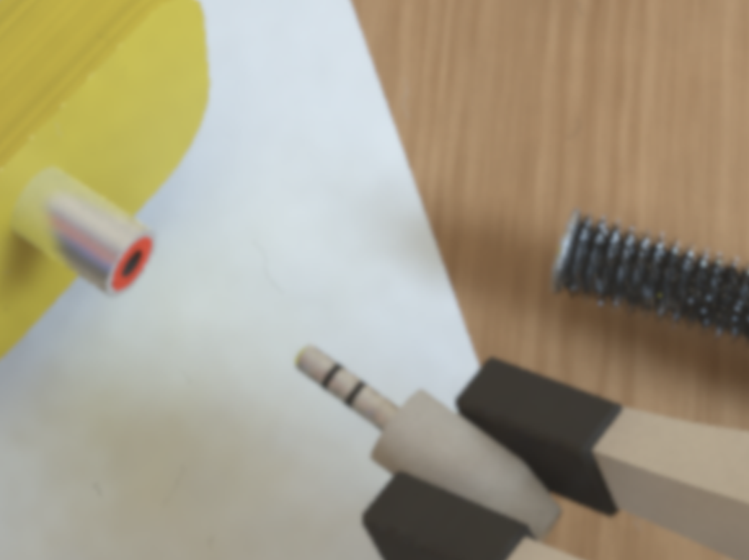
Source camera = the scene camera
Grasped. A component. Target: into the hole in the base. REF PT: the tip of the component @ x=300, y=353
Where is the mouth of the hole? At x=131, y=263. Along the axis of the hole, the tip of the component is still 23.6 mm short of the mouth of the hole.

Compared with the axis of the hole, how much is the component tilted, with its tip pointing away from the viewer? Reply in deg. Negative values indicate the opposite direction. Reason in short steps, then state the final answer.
Tip at x=300, y=353
30 mm back along its center line: x=509, y=507
If it were straight, that would be at x=514, y=494
The difference has a component of 3.9 px away from the viewer
At about 1.72 px/mm, that's 3.9 / 1.72 = 2.3 mm
Its rear end leans asin(2.3 / 30) = 4° that way, so its tip points toward the viewer
Final answer: -4
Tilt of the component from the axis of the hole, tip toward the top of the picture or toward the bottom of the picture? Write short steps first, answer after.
Tip at x=300, y=353
30 mm back along its center line: x=509, y=507
If it were straight, that would be at x=514, y=494
The difference has a component of 13.6 px toward the bottom of the picture
At about 8.88 px/mm, that's 13.6 / 8.88 = 1.5 mm
Its rear end leans asin(1.5 / 30) = 3° that way, so its tip points toward the top of the picture
Final answer: up
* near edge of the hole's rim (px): x=126, y=260
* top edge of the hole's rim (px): x=141, y=249
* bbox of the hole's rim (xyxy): [121, 249, 142, 277]
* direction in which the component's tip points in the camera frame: [-0.77, -0.58, 0.26]
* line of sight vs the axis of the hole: 68°
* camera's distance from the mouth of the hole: 27.8 cm
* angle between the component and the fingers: 29°
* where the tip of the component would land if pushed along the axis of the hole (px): x=143, y=250
